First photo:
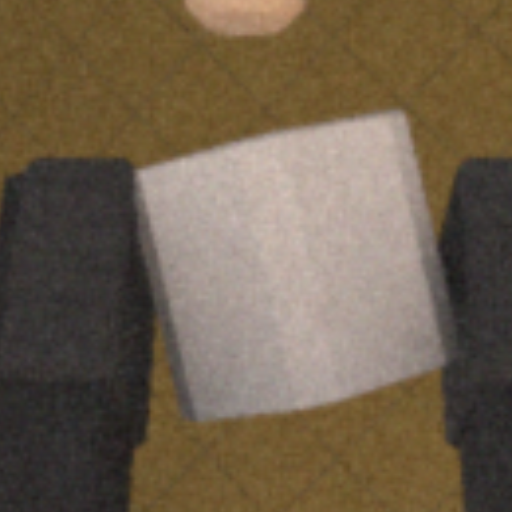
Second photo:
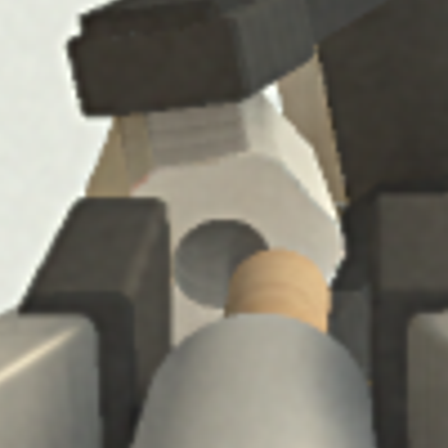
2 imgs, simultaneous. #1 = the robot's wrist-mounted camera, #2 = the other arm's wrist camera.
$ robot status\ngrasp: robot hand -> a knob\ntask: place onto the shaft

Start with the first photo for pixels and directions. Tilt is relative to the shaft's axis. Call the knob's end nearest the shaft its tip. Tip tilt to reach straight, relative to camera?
7° away from the camera.

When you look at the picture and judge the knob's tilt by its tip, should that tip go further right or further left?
The tip should go further right.

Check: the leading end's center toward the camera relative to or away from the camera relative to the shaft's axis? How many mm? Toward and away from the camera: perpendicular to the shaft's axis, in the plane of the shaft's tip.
Away, 4.6 mm

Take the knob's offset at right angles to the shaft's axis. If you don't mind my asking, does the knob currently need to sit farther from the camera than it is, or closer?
closer
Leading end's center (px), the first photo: (267, 146)
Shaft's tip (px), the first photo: (244, 23)
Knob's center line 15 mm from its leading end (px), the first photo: (318, 361)
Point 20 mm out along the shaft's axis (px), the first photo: (241, 334)
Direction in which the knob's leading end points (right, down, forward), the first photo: [-0.23, -0.97, 0.02]
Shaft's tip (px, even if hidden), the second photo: (279, 293)
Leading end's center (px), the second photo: (221, 263)
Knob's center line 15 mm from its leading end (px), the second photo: (202, 186)
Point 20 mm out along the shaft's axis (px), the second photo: (288, 230)
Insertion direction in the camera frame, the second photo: [-0.01, 0.28, -0.96]
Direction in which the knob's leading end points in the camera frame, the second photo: [0.16, 0.46, -0.87]
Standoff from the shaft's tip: 7.2 mm
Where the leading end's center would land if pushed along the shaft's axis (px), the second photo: (216, 287)
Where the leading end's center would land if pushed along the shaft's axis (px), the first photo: (267, 44)
